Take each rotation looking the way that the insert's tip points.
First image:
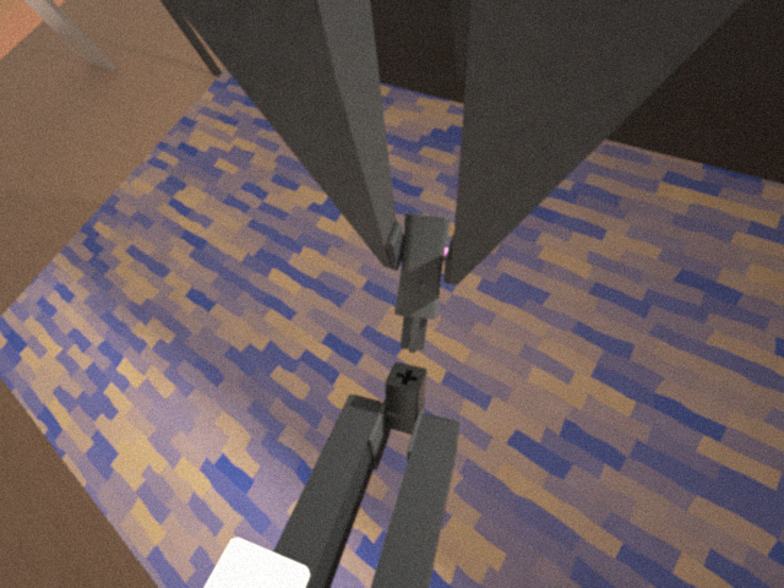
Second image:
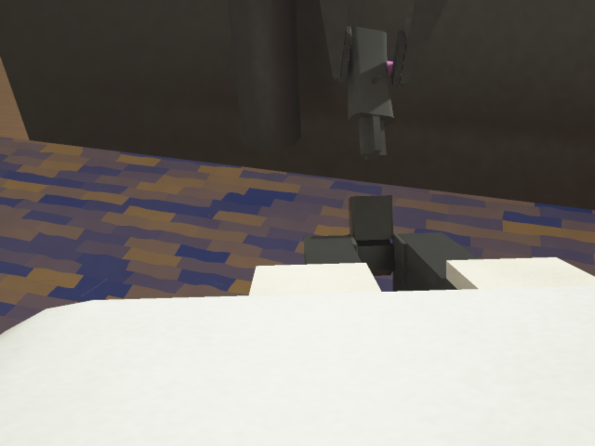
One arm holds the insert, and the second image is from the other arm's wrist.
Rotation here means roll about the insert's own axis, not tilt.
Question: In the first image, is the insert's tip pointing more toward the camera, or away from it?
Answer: Away
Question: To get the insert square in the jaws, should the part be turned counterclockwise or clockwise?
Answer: Clockwise
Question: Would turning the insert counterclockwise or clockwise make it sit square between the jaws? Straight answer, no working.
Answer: Clockwise
